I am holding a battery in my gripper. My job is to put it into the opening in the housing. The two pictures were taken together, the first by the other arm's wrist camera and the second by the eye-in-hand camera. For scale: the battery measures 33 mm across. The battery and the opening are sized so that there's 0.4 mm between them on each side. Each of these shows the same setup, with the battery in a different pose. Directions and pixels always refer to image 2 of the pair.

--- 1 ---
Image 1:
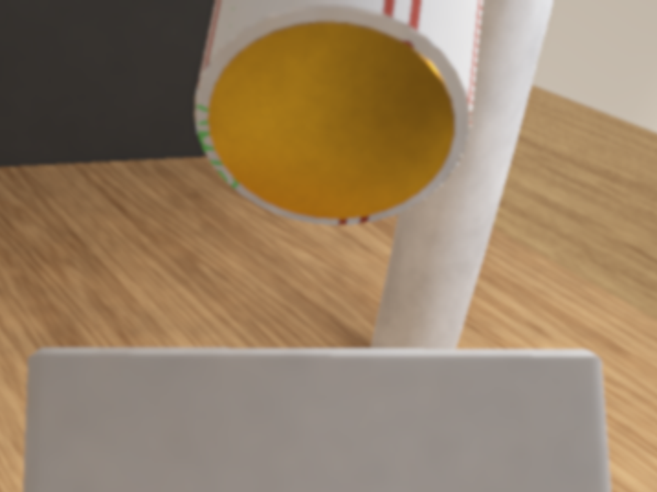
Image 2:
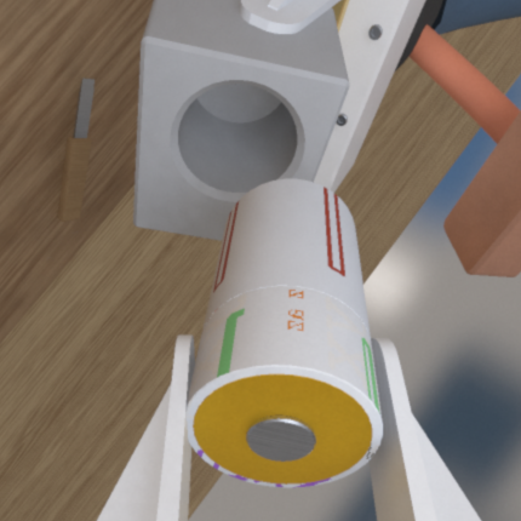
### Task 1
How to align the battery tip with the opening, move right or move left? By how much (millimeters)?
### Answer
13 mm left
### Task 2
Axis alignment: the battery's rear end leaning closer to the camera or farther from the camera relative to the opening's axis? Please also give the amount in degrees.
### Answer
11° closer
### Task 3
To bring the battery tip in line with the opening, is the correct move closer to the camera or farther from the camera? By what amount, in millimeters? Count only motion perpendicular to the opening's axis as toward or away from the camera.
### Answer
7 mm closer
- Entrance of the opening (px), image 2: x=237, y=147
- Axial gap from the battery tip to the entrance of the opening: 31 mm

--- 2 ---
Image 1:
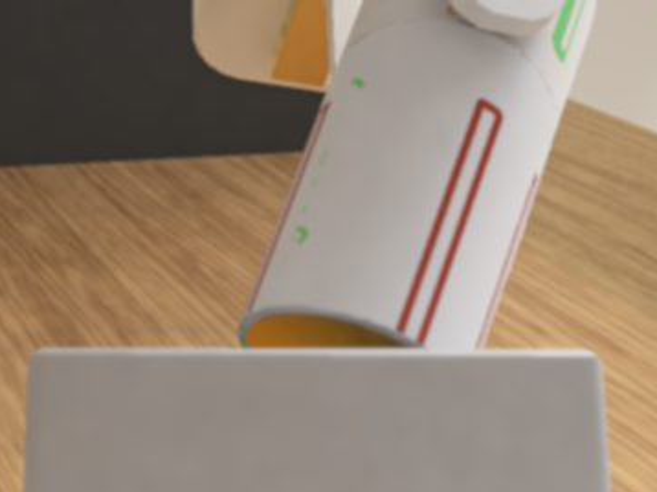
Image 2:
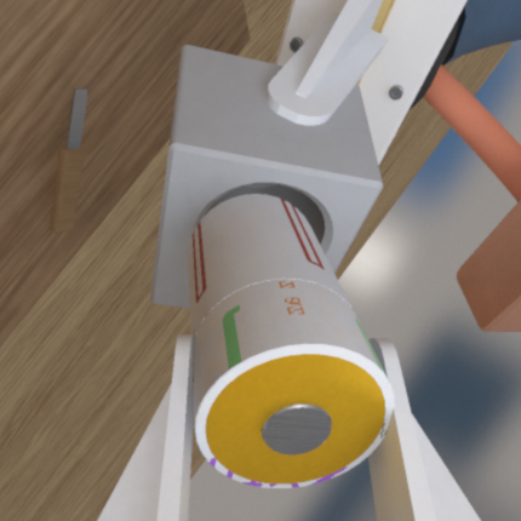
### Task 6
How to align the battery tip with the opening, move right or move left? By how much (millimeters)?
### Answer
3 mm right
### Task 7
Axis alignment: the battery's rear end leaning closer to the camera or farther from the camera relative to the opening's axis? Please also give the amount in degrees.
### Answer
19° closer
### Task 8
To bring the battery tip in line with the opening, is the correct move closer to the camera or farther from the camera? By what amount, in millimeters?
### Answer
2 mm farther
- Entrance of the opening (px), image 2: x=263, y=238
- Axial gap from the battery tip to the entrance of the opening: 8 mm

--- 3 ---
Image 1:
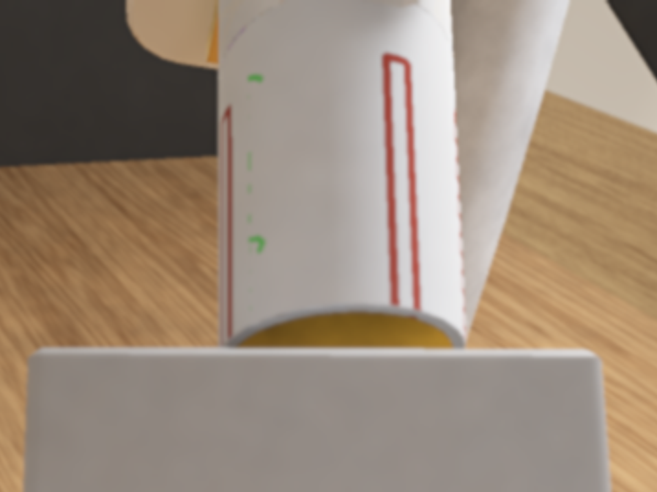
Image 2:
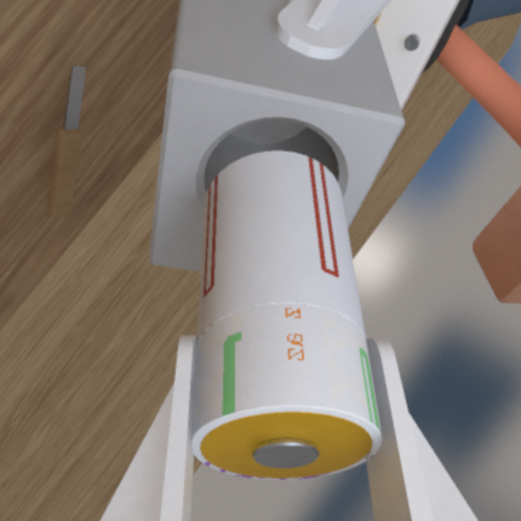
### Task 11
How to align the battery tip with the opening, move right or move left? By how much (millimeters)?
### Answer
0 mm
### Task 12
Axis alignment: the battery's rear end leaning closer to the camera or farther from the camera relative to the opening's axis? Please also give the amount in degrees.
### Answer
0°
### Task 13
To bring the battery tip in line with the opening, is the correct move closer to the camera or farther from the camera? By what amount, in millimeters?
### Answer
0 mm
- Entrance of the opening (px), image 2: x=271, y=186
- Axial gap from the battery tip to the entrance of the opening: 8 mm

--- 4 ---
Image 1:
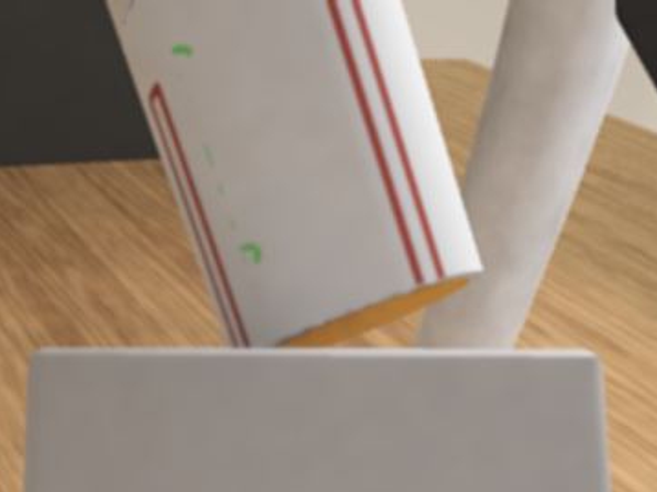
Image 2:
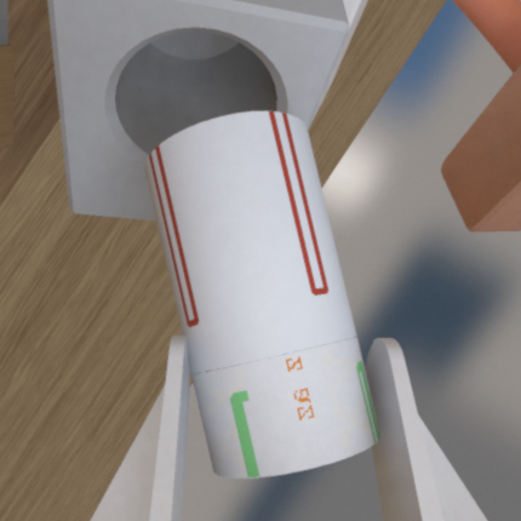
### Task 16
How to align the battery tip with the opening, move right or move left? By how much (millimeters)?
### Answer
5 mm left
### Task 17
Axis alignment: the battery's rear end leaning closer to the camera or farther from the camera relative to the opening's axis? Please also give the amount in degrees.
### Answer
23° farther
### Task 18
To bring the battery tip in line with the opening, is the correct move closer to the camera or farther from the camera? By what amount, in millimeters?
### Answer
0 mm
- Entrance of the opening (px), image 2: x=197, y=116
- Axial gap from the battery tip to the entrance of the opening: 11 mm
